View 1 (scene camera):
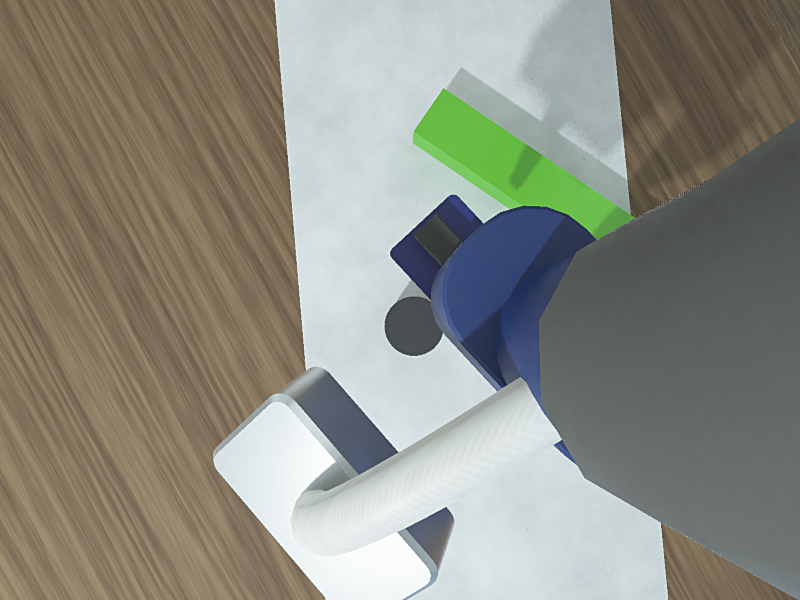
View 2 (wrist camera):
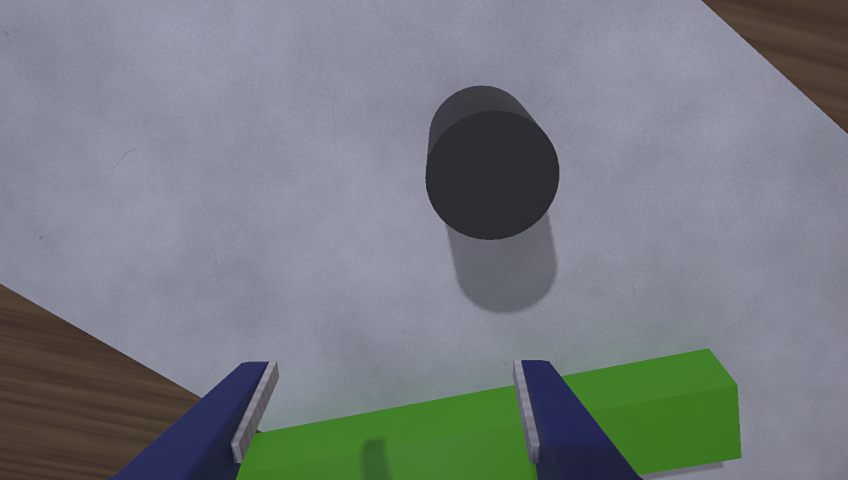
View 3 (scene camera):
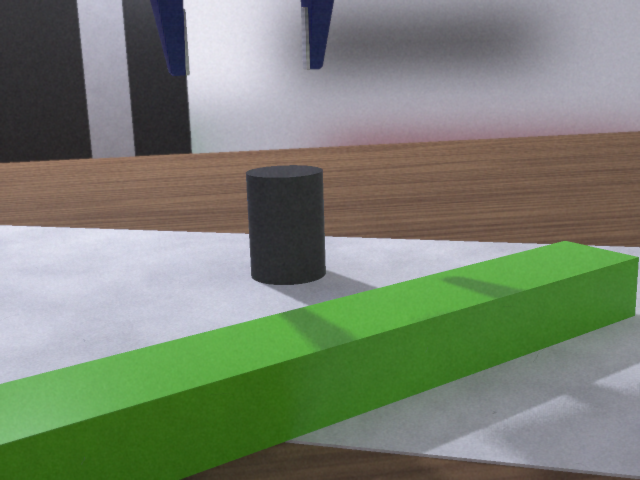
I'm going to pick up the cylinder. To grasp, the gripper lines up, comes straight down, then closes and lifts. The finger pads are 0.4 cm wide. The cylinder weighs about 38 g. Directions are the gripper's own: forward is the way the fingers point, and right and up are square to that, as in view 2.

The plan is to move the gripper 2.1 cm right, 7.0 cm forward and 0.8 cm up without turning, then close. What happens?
It slips out as the fingers close.
